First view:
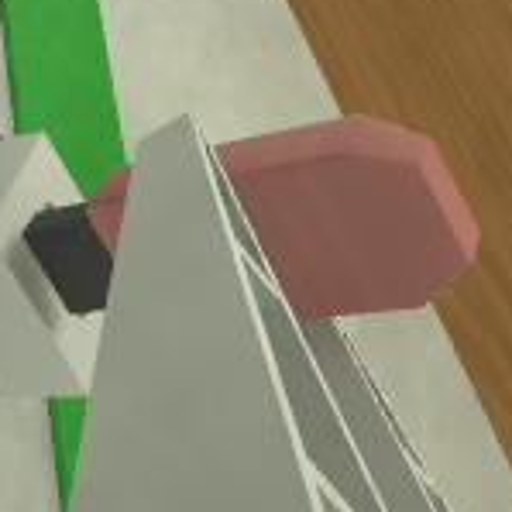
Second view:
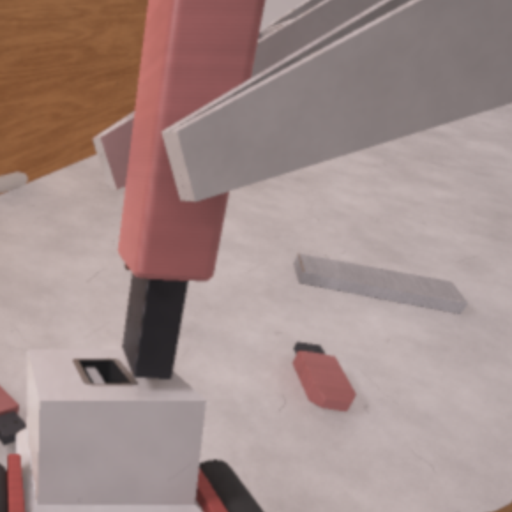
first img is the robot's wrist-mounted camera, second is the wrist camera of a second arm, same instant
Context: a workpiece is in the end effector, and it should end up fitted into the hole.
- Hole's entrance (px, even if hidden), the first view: [65, 259]
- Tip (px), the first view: [52, 263]
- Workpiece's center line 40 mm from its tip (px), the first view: [363, 213]
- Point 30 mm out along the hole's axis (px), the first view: [291, 233]
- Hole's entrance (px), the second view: [102, 370]
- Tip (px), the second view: [144, 363]
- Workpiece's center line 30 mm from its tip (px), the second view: [185, 95]
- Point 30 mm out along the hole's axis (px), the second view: [116, 122]
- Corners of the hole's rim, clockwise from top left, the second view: [77, 359], [112, 359], [132, 383], [90, 384]
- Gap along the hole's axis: 2 mm
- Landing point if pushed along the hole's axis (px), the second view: [143, 377]
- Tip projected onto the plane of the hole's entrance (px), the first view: [39, 264]
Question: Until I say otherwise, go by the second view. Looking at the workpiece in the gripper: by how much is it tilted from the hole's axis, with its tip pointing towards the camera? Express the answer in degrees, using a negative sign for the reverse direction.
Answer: -4
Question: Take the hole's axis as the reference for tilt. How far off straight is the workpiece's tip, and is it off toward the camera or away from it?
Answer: 4°, away from the camera
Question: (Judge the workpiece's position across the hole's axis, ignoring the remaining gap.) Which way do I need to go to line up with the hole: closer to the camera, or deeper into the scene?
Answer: Deeper into the scene.
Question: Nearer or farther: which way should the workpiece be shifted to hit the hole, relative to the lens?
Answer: Farther
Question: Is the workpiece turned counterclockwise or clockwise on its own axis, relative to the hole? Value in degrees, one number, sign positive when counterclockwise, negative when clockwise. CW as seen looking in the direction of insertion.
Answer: -5
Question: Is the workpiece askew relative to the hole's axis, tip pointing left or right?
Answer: Left
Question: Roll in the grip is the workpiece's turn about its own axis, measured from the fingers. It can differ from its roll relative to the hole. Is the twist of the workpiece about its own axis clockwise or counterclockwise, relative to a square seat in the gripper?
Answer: Clockwise
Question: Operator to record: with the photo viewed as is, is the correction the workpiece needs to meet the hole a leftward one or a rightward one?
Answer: Leftward
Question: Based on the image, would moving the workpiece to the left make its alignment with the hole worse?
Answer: No
